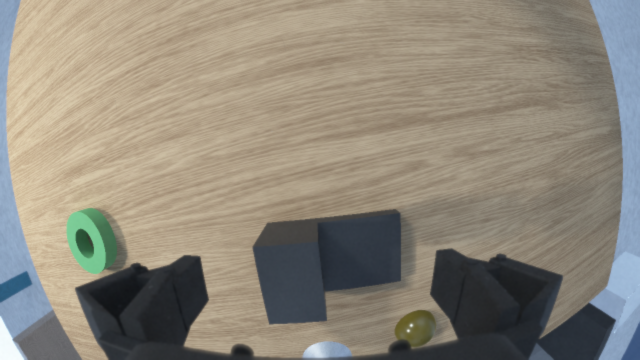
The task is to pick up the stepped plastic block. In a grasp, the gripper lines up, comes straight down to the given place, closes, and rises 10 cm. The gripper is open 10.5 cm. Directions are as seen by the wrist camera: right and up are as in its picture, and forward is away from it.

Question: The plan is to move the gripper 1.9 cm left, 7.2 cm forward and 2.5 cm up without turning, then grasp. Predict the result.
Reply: It slips out as the fingers close.
